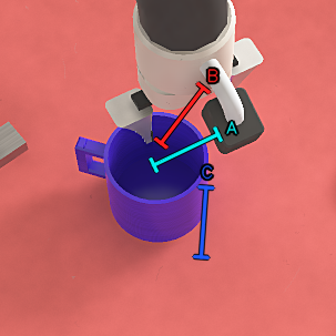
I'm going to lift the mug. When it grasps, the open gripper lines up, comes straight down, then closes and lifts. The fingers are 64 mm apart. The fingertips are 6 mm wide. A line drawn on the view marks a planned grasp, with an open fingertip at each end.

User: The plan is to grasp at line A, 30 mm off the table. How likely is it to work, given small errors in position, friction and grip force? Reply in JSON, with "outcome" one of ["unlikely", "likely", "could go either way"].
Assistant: {"outcome": "likely"}
